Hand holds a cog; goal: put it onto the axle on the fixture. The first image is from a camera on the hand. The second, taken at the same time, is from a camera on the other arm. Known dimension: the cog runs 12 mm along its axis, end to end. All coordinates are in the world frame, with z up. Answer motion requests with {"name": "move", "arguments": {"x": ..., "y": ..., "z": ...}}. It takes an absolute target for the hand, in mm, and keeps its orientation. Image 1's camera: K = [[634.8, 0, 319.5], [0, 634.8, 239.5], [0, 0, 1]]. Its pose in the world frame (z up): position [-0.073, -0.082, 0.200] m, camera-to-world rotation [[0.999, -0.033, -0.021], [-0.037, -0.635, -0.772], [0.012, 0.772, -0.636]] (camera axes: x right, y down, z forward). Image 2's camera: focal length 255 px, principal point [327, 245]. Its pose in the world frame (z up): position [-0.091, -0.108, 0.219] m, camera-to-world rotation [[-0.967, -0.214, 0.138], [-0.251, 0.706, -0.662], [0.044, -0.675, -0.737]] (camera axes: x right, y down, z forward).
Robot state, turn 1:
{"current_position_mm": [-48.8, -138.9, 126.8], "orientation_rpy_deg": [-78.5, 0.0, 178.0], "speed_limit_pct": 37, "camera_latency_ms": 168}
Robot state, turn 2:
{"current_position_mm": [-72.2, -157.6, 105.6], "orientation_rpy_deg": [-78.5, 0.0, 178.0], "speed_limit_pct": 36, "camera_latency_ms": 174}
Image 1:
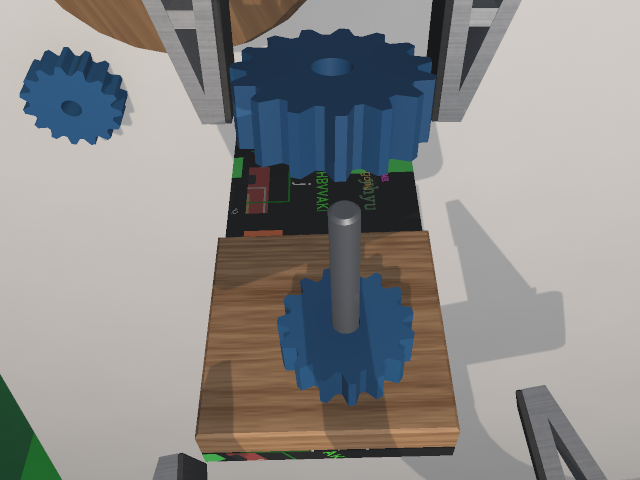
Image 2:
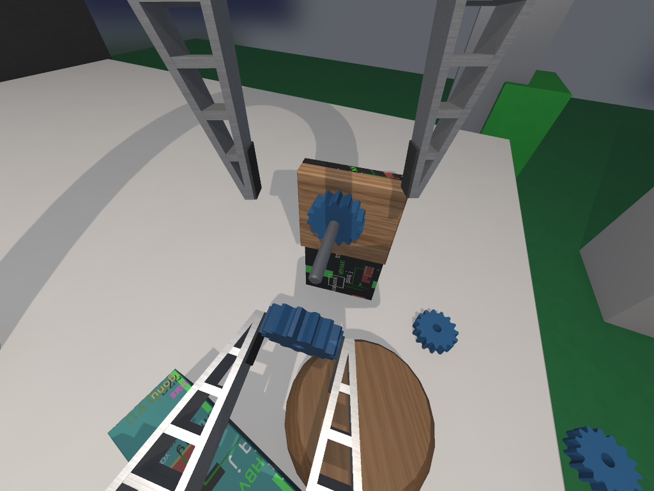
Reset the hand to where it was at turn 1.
{"name": "move", "arguments": {"x": -48.8, "y": -138.9, "z": 126.8}}
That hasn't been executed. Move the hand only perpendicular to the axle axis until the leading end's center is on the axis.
{"name": "move", "arguments": {"x": -70.1, "y": -157.6, "z": 107.9}}
